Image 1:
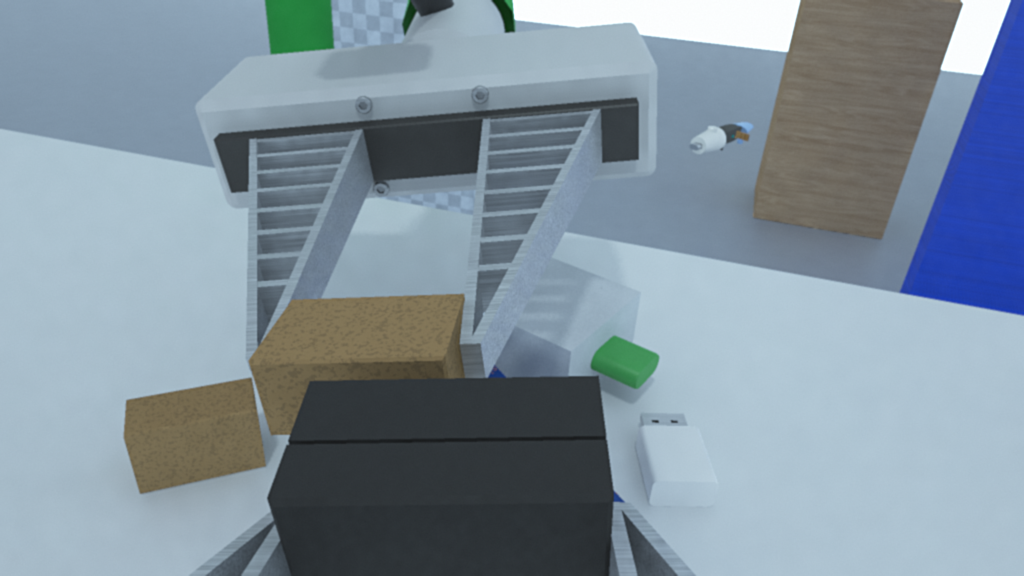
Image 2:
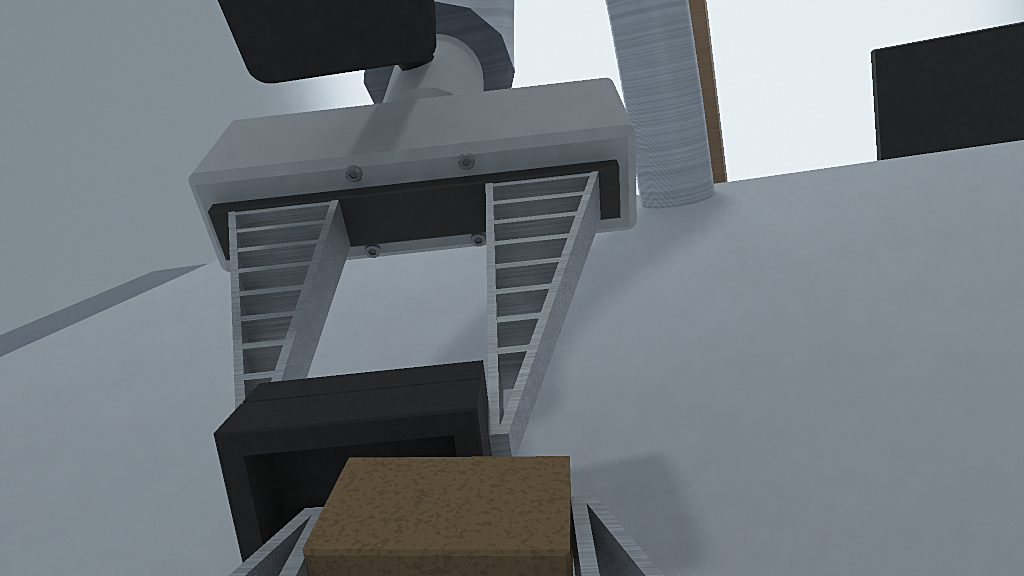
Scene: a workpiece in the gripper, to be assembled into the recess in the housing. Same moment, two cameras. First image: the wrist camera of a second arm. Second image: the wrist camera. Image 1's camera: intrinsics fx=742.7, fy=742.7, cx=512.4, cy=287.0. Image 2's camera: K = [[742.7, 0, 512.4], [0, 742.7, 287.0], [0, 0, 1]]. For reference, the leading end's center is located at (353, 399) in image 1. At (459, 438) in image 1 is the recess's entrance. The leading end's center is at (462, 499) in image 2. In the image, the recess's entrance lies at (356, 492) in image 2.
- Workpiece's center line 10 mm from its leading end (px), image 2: (453, 541)
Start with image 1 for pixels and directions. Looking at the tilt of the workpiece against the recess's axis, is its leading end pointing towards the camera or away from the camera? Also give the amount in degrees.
4° towards
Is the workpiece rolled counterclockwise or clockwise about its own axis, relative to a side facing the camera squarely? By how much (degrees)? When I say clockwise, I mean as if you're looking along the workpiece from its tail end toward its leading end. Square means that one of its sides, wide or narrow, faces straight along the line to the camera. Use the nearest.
30° clockwise
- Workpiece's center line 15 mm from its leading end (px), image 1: (375, 351)
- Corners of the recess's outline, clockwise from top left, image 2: (243, 456), (453, 435), (467, 528), (263, 547)
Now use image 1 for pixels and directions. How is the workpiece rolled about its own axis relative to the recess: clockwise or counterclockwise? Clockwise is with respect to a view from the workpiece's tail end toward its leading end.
Clockwise
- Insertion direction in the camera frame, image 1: [-0.01, 0.55, -0.84]
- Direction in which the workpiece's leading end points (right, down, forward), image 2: [0.07, -0.33, 0.94]
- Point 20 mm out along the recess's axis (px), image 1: (467, 360)
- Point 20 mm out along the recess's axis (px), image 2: (327, 564)
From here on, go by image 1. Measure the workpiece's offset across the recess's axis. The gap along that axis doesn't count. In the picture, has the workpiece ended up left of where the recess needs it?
Yes
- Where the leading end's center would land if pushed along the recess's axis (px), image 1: (343, 433)
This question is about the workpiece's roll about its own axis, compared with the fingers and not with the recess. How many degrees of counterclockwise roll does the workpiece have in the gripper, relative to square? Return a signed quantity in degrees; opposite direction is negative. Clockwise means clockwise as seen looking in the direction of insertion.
0
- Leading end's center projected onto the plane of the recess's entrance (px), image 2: (465, 473)
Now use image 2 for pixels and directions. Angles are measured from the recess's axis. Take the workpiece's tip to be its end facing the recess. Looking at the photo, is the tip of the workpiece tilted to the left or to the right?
To the right.
